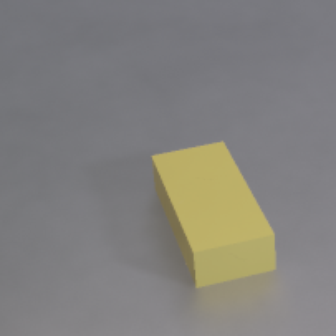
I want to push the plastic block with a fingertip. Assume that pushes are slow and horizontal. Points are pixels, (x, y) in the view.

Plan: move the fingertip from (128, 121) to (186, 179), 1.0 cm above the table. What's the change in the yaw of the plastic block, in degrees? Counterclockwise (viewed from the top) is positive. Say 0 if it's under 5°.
0
